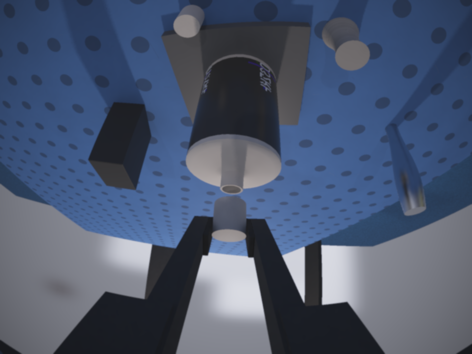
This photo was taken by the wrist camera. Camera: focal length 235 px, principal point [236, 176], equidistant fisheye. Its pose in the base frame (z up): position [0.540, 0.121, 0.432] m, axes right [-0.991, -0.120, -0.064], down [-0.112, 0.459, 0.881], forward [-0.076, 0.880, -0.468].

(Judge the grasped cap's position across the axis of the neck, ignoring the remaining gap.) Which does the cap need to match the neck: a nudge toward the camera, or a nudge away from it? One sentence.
It needs a nudge away from the camera.
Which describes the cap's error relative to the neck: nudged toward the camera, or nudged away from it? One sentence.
It's nudged toward the camera.
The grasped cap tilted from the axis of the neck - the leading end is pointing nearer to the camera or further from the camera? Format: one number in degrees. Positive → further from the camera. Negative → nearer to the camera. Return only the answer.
8
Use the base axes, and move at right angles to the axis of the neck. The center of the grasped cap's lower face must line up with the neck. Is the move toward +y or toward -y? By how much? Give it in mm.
+y, 6 mm
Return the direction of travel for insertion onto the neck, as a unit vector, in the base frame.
[0.00, 0.00, -1.00]
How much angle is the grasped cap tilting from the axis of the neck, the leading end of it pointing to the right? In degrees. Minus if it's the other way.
-2
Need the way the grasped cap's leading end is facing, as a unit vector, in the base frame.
[0.02, 0.14, -0.99]
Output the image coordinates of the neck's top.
[231, 189]
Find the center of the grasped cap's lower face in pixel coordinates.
[230, 204]
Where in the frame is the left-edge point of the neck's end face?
[220, 188]
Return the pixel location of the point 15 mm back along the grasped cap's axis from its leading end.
[229, 228]
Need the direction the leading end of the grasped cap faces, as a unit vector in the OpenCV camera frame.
[0.03, -0.81, 0.59]
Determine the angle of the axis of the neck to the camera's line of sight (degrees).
65 degrees
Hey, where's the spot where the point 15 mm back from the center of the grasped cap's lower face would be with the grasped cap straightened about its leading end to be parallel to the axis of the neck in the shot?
[228, 229]
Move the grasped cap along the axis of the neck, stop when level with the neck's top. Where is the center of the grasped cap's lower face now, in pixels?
[231, 185]
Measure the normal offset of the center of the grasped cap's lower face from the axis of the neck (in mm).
6 mm
